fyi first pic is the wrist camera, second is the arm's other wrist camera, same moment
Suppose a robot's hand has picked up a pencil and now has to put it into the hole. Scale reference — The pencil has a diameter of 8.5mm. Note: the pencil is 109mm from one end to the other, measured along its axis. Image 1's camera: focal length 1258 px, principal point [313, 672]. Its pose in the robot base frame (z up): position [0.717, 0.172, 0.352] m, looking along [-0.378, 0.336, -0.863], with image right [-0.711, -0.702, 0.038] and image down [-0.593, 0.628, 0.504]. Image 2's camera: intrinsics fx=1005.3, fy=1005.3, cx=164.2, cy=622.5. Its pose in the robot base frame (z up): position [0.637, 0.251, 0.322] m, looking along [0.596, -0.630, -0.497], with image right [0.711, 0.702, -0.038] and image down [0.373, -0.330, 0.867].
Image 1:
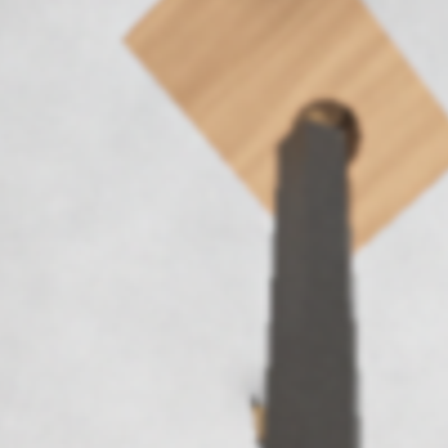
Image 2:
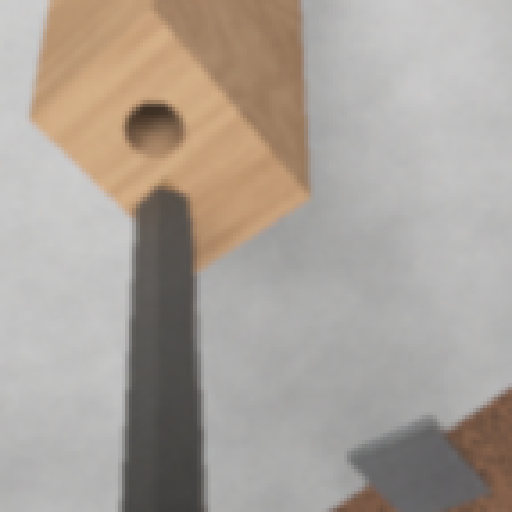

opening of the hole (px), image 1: [325, 137]
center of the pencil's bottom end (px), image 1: [313, 111]
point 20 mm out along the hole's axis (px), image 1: [334, 163]
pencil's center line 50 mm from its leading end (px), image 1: [313, 336]
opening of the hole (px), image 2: [154, 130]
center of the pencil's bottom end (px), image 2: [164, 180]
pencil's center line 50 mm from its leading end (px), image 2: [164, 360]
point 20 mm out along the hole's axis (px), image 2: [148, 221]
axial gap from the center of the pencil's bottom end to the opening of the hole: 0.0063 m
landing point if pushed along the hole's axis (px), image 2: [166, 152]
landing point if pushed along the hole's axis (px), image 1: [311, 105]
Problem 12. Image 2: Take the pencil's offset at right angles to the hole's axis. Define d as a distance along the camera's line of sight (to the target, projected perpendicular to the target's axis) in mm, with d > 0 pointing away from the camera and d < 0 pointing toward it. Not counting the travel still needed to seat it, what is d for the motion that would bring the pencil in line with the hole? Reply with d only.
-3.5
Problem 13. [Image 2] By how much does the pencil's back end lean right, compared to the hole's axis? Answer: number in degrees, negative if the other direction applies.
1
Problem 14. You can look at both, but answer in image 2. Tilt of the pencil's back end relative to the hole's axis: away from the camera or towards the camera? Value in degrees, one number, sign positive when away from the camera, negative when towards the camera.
-15
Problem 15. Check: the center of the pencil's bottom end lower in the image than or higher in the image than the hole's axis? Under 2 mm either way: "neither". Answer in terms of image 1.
higher
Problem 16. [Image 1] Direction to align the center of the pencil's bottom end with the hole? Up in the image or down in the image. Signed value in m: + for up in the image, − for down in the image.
-0.0036
